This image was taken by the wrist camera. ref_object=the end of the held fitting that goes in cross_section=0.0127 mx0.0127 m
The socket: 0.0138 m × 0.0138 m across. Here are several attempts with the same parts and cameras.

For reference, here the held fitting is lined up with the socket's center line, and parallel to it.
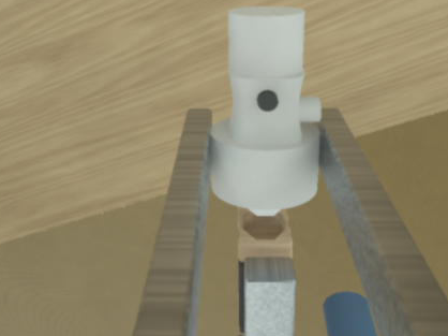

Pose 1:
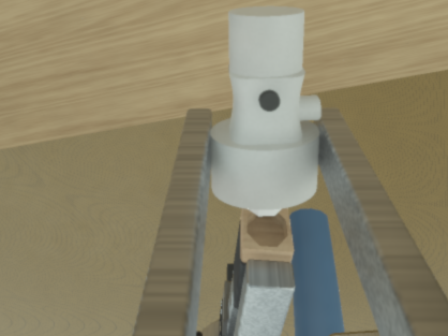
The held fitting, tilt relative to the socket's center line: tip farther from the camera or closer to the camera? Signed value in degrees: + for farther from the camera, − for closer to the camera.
-11

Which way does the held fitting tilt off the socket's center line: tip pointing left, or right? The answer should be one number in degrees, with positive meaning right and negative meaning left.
8
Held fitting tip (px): [263, 201]

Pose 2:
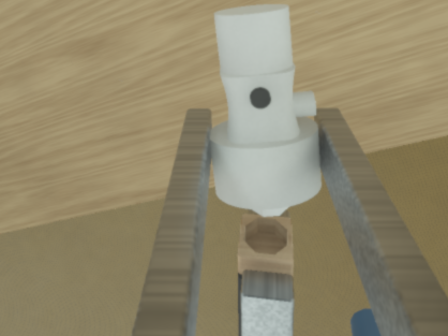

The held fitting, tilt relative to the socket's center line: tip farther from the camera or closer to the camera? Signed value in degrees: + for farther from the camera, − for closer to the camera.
-2

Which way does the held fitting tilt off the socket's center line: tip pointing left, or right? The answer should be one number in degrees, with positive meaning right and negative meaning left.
6
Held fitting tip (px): [269, 202]

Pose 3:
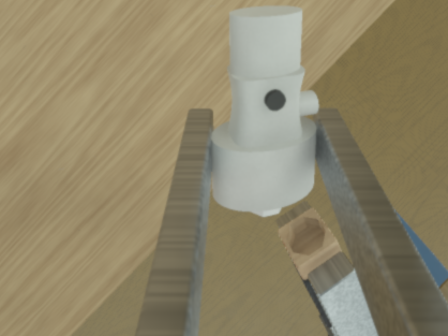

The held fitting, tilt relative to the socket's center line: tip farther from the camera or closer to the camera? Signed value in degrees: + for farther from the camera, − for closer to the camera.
-2

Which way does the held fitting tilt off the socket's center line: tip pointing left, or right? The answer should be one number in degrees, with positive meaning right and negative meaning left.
-23
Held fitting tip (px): [263, 201]

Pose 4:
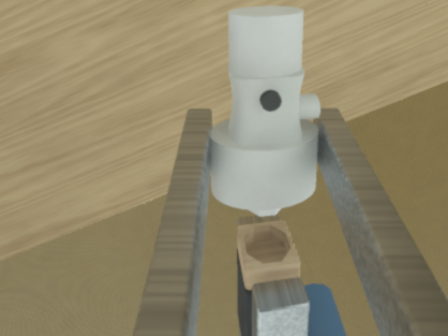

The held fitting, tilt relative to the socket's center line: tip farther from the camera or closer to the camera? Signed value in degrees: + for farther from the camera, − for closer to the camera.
0

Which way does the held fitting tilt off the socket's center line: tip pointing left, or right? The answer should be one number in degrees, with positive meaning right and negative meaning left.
0
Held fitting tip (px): [263, 201]

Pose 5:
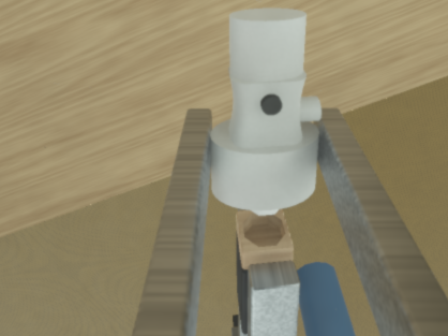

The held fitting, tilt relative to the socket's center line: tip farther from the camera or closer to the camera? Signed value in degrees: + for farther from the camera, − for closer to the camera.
0

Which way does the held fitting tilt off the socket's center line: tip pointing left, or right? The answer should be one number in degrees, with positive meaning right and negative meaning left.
0
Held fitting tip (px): [263, 199]

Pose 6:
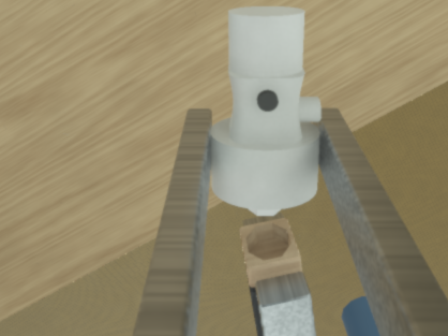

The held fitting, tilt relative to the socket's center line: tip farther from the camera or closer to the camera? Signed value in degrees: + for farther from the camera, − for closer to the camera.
3

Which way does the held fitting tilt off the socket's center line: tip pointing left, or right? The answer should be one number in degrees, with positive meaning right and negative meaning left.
-8
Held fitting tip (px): [263, 201]

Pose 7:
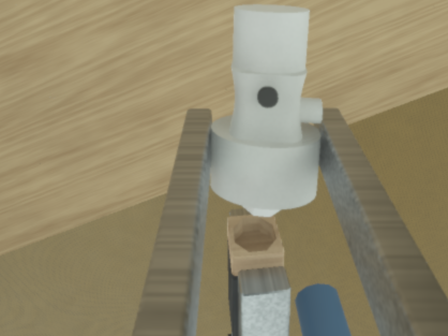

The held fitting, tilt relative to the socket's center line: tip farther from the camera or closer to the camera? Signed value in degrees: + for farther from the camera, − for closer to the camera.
-3

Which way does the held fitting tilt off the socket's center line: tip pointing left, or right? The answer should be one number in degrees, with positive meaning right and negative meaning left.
-2
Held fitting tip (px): [261, 202]
